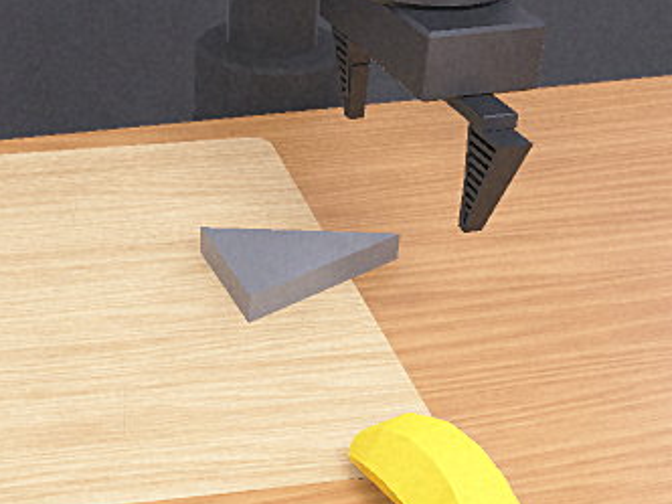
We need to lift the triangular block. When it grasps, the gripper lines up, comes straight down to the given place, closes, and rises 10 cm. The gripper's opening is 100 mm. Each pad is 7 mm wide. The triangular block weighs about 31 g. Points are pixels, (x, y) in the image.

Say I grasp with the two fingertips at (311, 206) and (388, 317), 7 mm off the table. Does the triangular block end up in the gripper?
Yes
